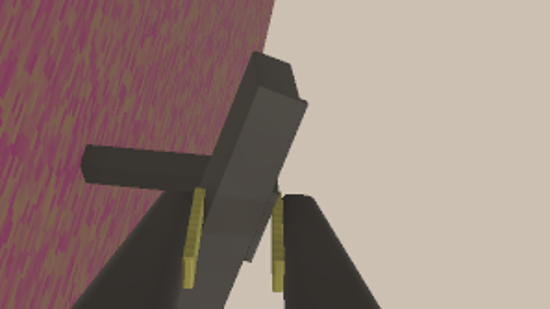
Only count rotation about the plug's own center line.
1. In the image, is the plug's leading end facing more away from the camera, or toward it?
away
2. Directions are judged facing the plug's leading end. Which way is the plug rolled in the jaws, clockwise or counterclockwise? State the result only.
counterclockwise
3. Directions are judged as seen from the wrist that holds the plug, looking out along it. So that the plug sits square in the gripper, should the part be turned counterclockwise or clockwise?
counterclockwise
